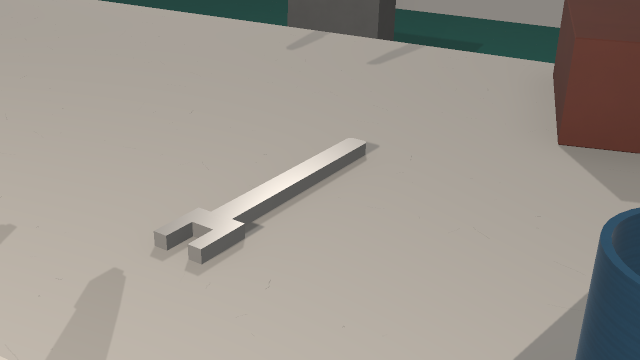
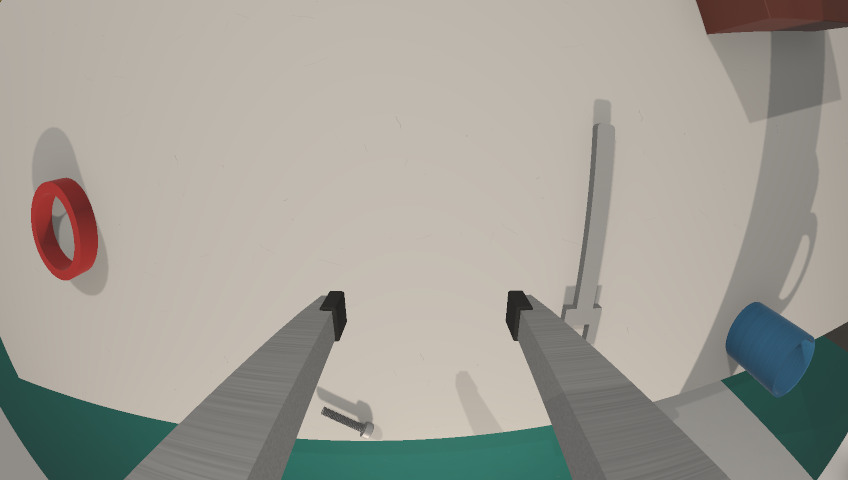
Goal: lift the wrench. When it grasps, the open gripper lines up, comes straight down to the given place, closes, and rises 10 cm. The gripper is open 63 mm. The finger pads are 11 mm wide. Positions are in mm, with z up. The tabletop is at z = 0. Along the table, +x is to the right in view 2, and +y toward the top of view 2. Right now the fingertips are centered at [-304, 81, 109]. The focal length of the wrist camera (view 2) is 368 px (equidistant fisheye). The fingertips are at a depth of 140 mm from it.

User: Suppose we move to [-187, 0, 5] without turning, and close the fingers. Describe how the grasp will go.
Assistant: It's held firmly, and lifts cleanly.
